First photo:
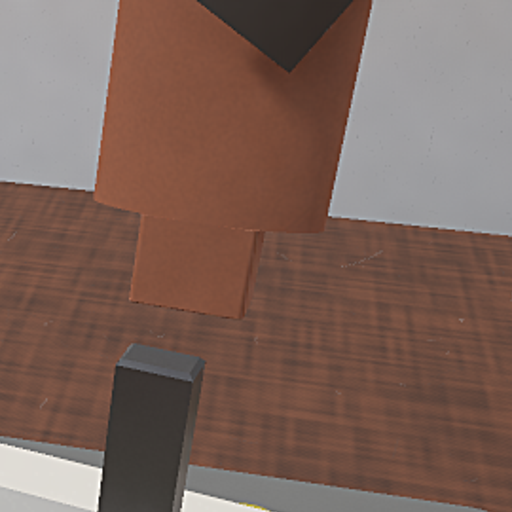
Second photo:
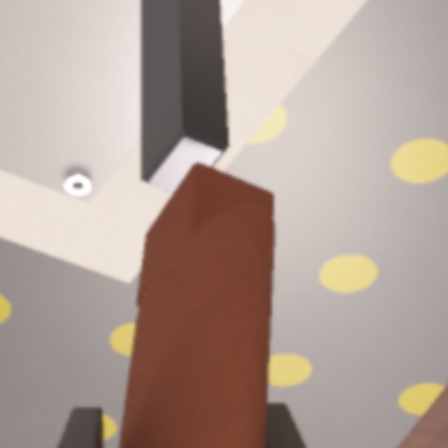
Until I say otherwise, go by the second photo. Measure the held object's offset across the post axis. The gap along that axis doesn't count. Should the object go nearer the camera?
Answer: No
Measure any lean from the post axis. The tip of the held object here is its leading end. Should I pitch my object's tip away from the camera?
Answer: No.
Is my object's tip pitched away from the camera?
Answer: Yes.
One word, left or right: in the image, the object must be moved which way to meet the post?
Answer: left
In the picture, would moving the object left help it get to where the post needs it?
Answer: Yes
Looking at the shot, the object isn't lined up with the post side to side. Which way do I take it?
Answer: Left
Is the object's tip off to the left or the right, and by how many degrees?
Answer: The right, 6°
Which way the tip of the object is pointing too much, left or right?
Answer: It points too much to the right.
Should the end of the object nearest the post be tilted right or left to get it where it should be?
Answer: left
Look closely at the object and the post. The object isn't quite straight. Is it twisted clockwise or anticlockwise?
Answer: anticlockwise
